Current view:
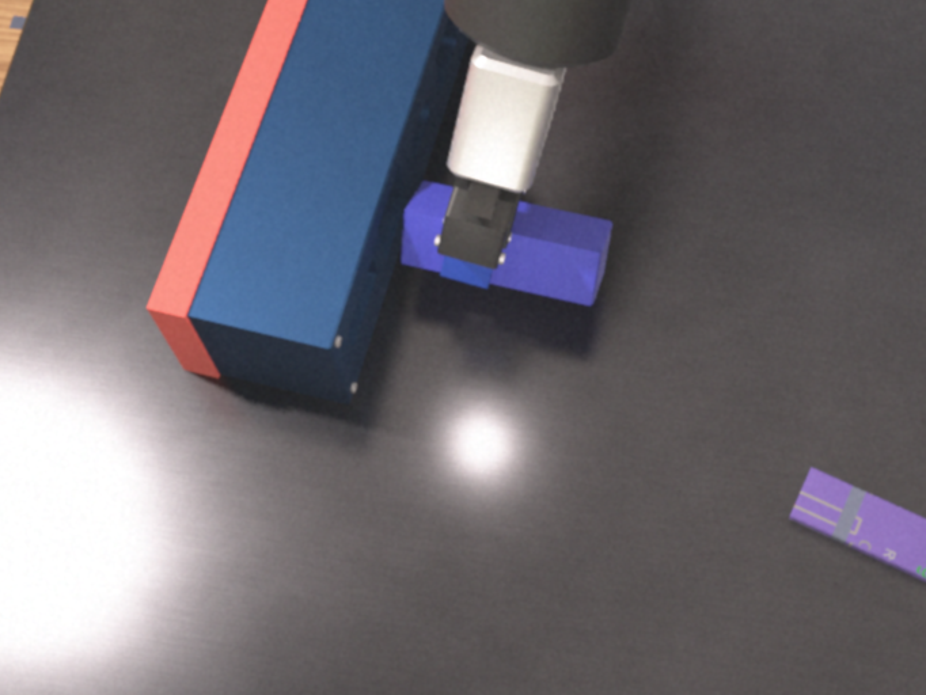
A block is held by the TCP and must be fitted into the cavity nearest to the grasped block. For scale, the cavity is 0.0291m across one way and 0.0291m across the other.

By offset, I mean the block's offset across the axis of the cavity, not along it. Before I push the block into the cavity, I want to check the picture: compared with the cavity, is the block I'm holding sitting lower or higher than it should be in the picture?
lower

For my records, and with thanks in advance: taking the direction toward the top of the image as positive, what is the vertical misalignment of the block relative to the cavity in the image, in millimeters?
-1.5 mm

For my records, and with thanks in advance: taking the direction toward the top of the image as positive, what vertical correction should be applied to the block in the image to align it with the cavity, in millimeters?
+1.5 mm
